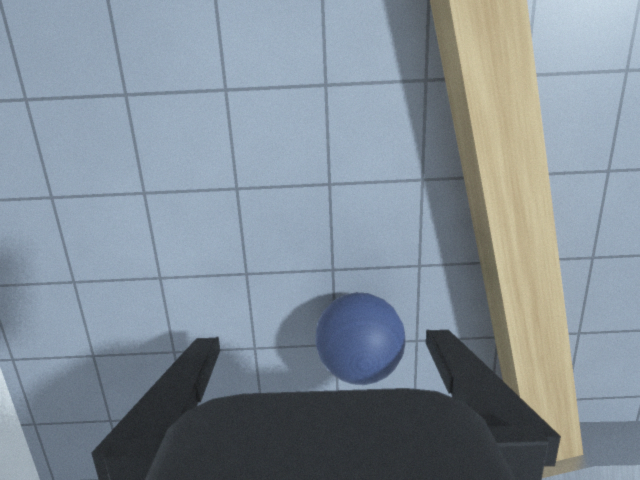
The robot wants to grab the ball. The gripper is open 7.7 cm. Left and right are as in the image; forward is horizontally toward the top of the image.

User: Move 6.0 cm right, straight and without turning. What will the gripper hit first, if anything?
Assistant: The ball
